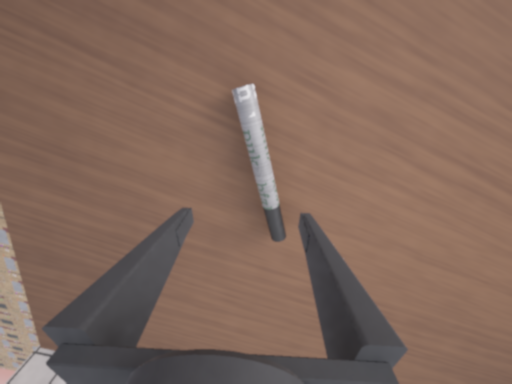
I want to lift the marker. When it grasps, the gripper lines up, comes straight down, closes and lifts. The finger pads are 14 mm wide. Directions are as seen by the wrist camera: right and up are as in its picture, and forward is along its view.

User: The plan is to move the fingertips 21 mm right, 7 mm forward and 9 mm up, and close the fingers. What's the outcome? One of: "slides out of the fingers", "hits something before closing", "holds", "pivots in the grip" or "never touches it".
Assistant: never touches it

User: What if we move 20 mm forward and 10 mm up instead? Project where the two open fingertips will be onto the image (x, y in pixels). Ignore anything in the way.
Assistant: (200, 201) and (293, 205)

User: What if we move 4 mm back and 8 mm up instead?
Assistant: (191, 205) and (300, 209)

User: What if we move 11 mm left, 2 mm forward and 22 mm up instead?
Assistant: (180, 188) and (285, 192)
